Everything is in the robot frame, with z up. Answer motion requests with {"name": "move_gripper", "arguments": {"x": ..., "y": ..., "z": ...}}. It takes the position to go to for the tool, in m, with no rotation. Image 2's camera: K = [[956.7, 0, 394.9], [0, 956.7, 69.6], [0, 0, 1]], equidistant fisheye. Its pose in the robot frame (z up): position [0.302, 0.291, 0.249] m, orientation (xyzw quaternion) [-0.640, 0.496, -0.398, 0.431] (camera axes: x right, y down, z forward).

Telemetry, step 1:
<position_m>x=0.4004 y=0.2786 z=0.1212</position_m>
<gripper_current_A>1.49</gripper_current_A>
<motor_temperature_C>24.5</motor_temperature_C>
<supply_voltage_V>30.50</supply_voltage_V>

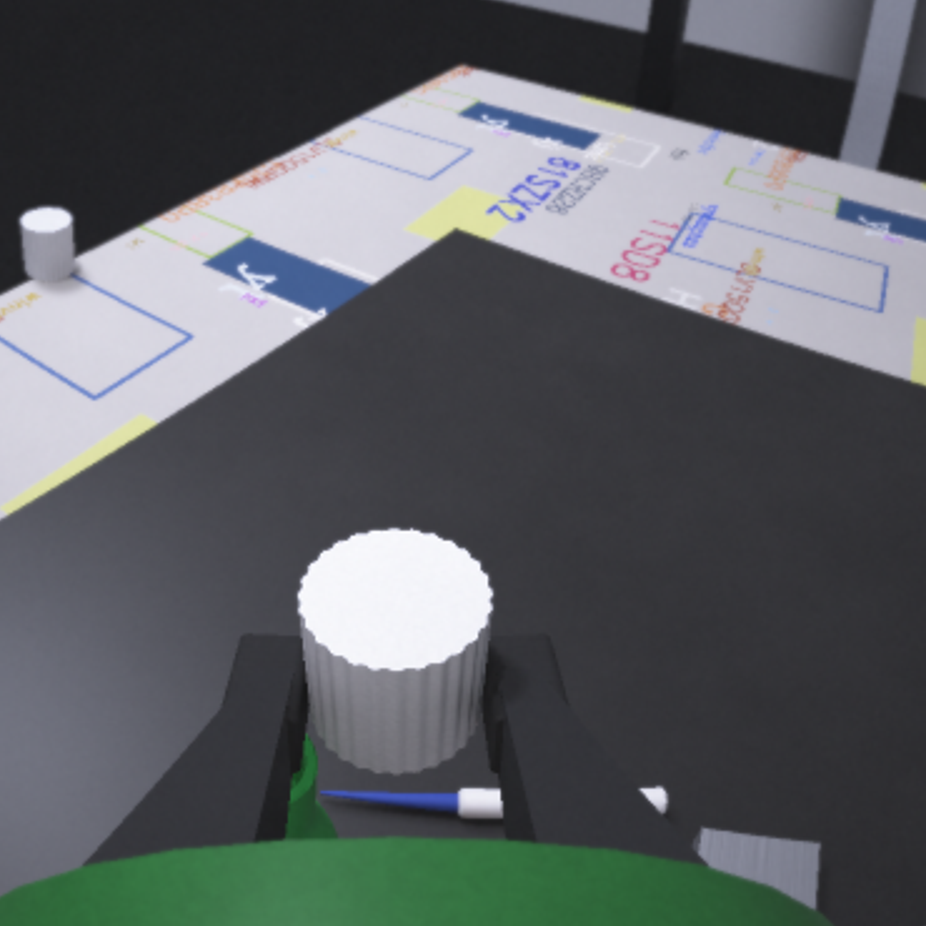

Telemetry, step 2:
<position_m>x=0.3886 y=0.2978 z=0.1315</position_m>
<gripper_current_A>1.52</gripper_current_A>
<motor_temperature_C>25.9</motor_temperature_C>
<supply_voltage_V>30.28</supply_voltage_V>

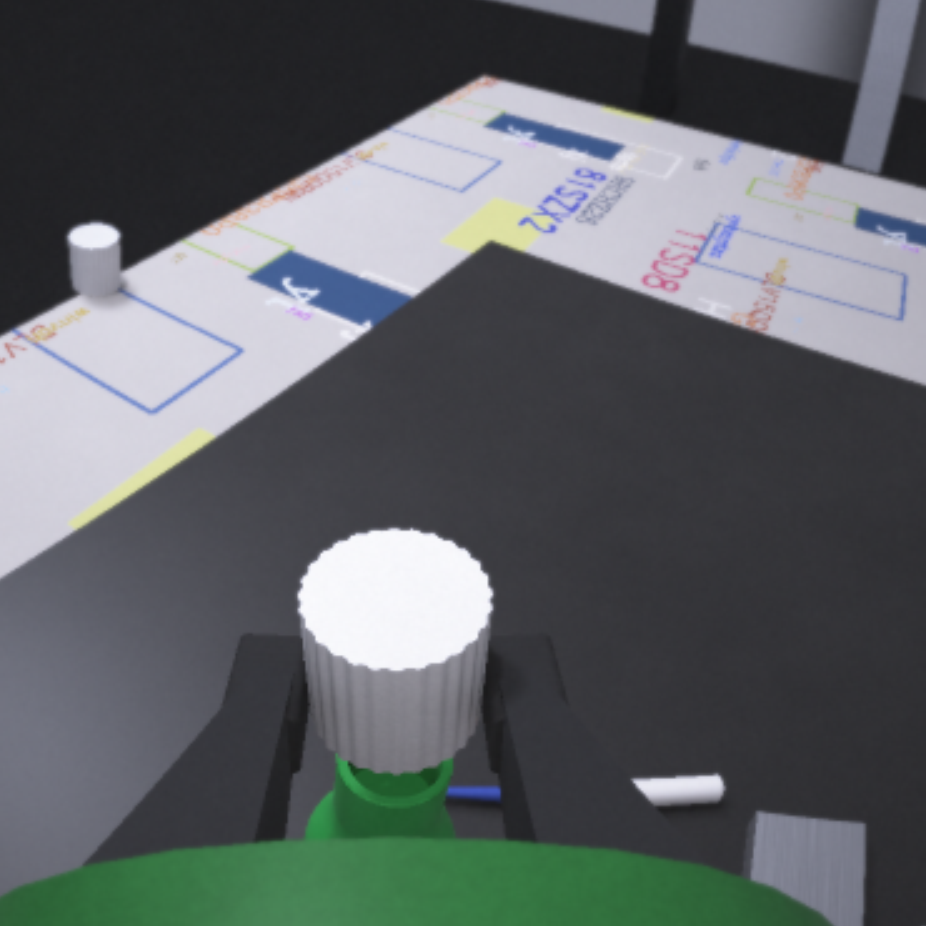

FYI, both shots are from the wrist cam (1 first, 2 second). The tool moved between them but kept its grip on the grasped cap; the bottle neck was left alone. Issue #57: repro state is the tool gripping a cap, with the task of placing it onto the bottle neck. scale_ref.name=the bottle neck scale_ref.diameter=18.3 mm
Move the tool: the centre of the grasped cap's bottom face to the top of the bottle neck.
{"name": "move_gripper", "arguments": {"x": 0.3894, "y": 0.2965, "z": 0.1145}}

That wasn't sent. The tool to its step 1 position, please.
{"name": "move_gripper", "arguments": {"x": 0.4004, "y": 0.2786, "z": 0.1212}}
